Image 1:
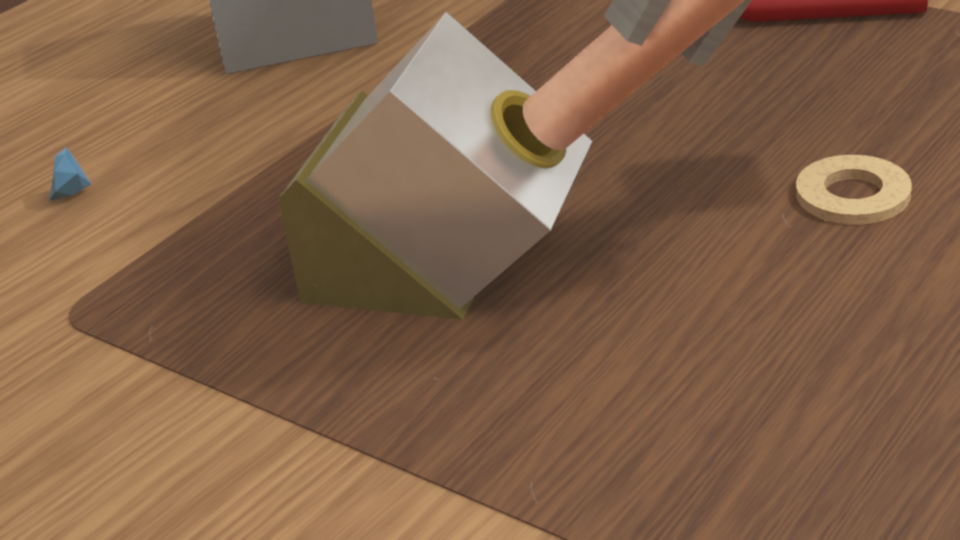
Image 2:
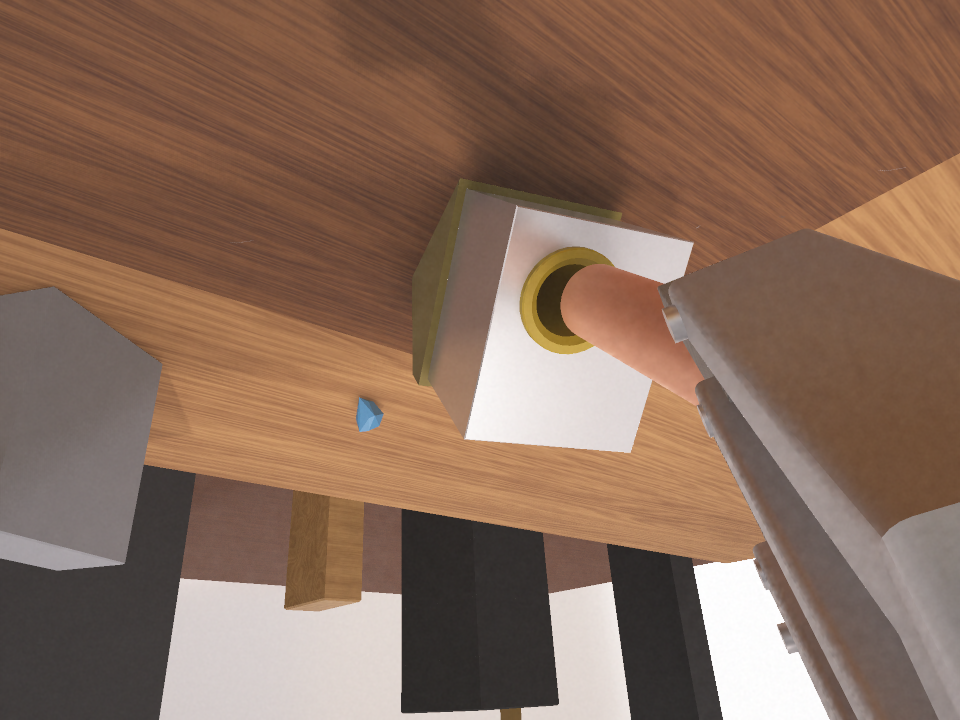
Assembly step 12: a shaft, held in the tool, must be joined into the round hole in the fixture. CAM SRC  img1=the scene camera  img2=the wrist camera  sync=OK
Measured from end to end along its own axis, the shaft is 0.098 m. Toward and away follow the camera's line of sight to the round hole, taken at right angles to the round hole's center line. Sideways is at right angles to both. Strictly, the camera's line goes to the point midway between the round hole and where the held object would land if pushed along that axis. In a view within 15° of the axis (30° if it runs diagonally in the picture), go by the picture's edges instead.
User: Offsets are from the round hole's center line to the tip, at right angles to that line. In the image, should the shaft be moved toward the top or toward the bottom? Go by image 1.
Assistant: Top

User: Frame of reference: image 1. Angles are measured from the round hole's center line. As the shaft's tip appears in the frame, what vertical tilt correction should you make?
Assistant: Tip tilted down

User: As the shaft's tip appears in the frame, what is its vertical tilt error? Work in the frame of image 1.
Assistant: Tip tilted up

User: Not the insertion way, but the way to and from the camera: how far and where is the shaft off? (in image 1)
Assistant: 2.3 mm too close to the camera

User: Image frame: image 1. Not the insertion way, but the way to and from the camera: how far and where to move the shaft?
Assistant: 2.3 mm farther from the camera
